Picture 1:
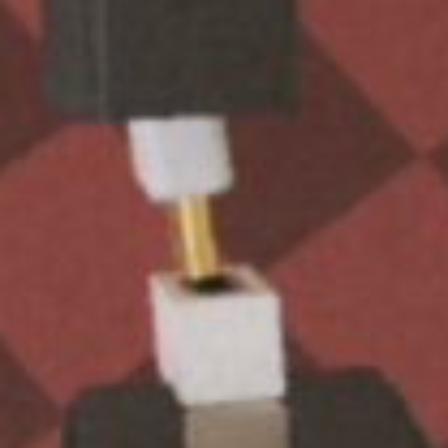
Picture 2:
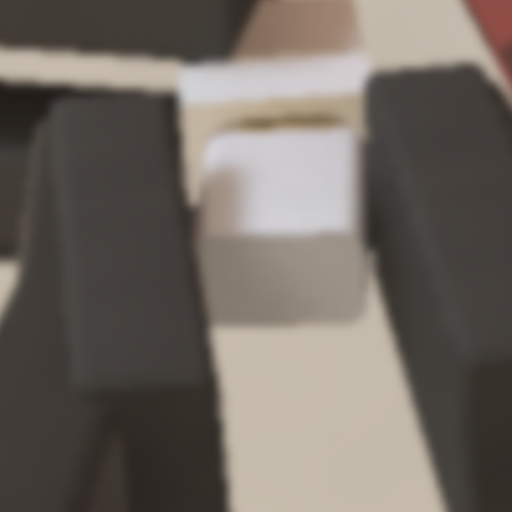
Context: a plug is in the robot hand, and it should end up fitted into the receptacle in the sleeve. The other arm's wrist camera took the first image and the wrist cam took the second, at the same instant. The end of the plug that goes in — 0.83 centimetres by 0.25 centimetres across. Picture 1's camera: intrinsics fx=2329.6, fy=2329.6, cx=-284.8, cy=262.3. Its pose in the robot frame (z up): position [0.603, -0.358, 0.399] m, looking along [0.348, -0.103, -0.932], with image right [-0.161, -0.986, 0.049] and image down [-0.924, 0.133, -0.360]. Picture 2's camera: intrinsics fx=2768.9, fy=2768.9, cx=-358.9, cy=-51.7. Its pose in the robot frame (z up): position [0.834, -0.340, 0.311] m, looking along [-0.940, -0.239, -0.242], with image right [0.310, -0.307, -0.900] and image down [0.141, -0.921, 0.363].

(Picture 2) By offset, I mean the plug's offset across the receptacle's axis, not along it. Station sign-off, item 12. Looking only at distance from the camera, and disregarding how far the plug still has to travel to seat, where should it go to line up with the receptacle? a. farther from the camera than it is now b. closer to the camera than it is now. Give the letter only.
a
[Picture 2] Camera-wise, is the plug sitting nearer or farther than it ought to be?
nearer
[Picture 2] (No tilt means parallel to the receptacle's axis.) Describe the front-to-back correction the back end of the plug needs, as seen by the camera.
Leaning away from the camera
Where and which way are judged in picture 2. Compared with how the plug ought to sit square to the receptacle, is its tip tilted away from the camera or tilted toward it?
Away from the camera
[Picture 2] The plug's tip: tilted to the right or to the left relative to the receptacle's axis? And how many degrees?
4 degrees right
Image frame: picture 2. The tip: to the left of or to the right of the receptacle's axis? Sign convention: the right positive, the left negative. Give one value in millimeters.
0.8
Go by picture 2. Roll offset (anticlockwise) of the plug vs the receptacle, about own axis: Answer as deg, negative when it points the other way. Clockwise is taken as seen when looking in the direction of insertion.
0
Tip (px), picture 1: (195, 267)
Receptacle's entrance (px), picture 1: (211, 284)
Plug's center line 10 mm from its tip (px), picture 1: (178, 147)
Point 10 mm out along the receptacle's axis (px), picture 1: (201, 161)
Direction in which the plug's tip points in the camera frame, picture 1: [0.18, 0.96, 0.22]
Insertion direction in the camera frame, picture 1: [0.12, 0.98, 0.16]
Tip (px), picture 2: (291, 141)
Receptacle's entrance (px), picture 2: (280, 148)
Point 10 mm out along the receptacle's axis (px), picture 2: (286, 201)
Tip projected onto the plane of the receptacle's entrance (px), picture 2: (290, 134)
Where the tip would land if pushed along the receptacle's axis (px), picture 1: (197, 284)
